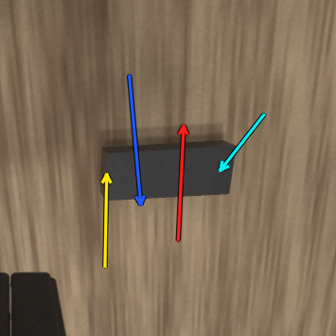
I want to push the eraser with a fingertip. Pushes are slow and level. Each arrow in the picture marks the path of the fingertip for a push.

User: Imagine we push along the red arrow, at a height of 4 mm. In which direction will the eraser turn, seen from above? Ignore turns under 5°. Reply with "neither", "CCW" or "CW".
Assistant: CCW
